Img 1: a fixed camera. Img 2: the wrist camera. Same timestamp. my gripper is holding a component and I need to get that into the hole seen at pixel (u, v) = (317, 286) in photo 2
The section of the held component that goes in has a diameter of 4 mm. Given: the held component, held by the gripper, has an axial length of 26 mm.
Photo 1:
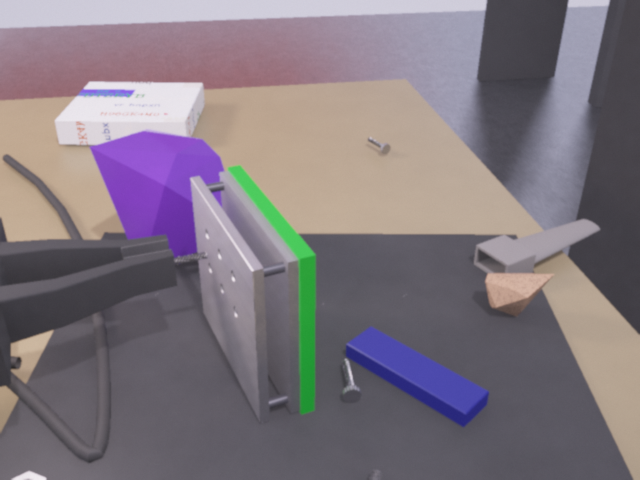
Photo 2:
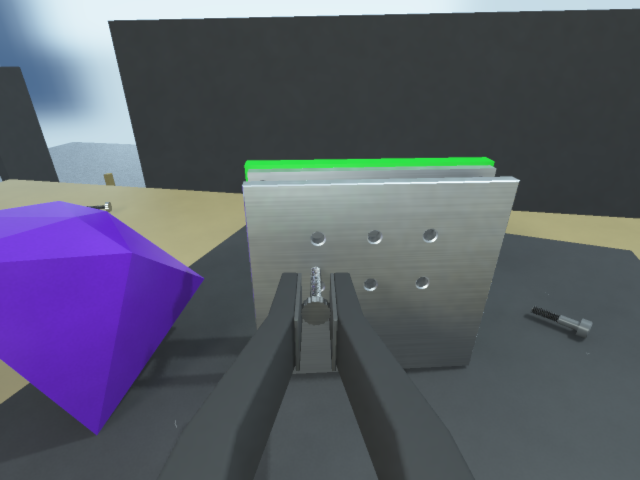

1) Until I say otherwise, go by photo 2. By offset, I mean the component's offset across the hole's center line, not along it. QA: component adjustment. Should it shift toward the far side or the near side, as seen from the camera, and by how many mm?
Far side, 8.0 mm
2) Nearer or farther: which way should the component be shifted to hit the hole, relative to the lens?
Farther
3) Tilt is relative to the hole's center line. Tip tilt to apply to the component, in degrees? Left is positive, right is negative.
+3°
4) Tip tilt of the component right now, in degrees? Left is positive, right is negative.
-3°
